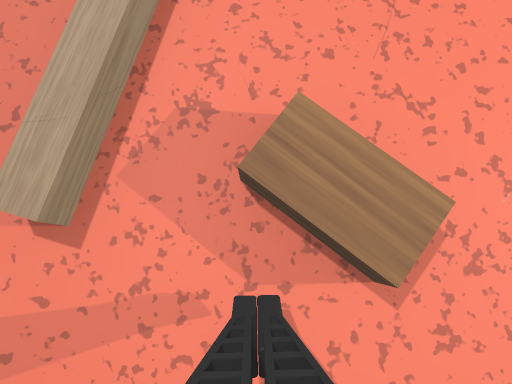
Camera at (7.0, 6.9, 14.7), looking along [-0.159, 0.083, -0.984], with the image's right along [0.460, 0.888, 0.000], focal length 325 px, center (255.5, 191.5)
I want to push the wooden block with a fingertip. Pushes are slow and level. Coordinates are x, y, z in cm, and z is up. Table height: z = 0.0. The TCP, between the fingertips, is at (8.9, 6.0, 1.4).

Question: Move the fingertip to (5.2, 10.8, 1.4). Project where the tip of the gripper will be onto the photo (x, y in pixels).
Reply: (318, 169)

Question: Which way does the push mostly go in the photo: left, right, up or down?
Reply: up

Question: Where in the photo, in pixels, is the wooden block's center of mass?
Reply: (337, 190)

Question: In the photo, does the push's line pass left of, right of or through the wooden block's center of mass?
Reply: Left of it

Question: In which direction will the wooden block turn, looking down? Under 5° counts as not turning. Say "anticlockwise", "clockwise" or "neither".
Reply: clockwise
